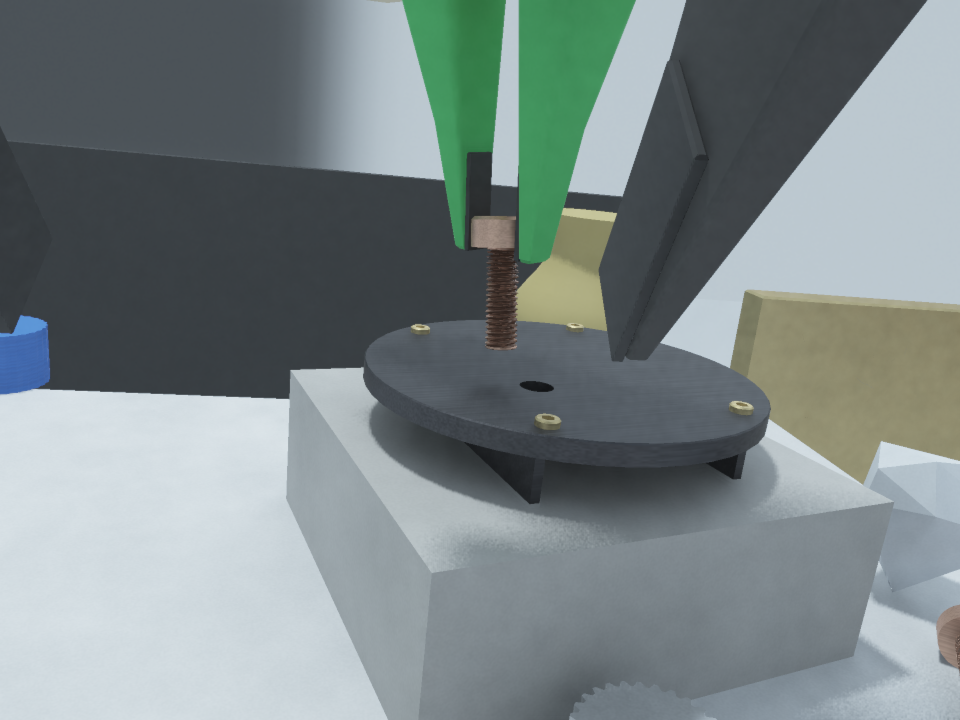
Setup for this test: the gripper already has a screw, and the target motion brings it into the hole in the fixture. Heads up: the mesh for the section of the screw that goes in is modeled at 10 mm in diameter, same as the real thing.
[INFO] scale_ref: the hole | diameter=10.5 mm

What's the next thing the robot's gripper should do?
Tilt the screw's upper end 5 deg right and 5 deg closer to the camera, pivoting on its tip. Shift the screw 12.0 mm right and 4.5 mm closer to the camera. Then push it straight in.
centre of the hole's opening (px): (536, 386)
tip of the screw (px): (501, 347)
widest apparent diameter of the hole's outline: 35 px
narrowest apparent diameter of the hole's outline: 10 px
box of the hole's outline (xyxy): [519, 380, 554, 392]
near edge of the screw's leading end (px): (500, 350)
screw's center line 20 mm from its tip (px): (502, 281)
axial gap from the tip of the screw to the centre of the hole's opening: 9.4 mm
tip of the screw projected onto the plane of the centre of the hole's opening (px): (497, 377)
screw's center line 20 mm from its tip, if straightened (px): (508, 282)
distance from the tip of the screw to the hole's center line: 12.9 mm
